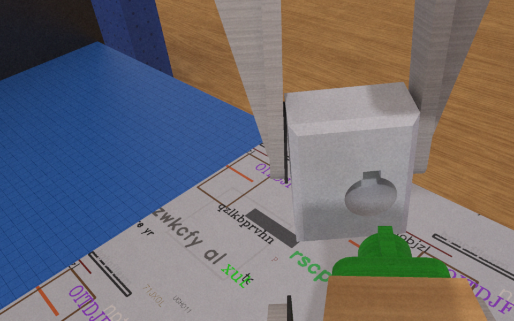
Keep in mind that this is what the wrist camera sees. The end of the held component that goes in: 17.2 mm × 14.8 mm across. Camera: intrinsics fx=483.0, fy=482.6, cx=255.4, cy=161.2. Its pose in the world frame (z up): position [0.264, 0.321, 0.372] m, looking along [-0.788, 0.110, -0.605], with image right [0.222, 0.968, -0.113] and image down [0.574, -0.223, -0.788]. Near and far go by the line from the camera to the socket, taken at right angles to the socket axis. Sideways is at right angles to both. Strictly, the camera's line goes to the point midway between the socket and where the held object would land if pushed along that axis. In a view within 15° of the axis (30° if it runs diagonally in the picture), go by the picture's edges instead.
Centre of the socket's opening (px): (370, 197)
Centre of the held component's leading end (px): (383, 252)
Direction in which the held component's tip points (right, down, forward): [0.14, -0.47, 0.87]
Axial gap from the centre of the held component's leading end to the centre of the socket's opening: 18.4 mm
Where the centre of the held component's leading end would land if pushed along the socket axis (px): (371, 209)
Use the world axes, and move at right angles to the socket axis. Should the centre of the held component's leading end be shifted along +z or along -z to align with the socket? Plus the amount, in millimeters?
+z, 5.0 mm
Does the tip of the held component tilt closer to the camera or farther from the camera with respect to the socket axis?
Farther
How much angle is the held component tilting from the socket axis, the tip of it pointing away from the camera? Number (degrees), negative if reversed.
11.5
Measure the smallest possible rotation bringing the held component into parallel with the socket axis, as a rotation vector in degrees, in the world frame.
[2, 10, 8]
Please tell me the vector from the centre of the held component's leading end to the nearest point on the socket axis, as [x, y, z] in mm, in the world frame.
[-0.1, -0.3, 5.0]
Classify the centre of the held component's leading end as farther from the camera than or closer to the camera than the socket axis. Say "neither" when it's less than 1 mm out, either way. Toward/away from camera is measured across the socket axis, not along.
Farther
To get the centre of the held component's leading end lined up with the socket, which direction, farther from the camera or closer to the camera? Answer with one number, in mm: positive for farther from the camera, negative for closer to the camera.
-4.9
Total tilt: 12.6°
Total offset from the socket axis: 5.0 mm
